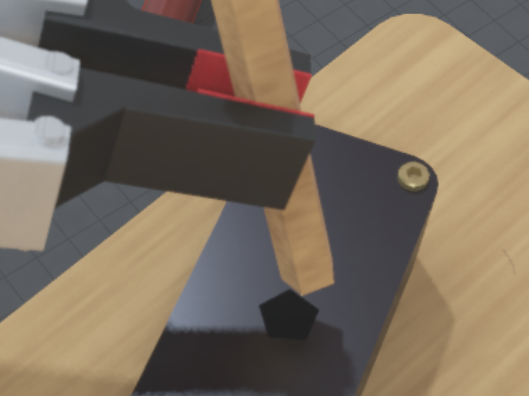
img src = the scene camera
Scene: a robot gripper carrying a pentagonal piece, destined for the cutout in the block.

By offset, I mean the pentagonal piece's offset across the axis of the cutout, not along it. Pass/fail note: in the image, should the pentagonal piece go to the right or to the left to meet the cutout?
To the left
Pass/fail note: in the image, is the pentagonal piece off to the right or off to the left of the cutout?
Off to the right
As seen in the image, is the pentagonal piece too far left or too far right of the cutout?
Too far right
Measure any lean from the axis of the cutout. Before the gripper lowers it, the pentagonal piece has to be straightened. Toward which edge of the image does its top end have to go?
Right
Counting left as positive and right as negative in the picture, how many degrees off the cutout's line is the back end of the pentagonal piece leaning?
16°
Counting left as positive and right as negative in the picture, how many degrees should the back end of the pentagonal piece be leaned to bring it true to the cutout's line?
-16°
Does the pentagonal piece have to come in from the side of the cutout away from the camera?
Yes
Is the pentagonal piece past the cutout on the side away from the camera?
Yes
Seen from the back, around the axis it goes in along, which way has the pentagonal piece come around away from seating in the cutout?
Counterclockwise
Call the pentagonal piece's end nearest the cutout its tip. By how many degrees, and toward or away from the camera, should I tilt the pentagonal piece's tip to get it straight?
11 degrees, away from the camera.
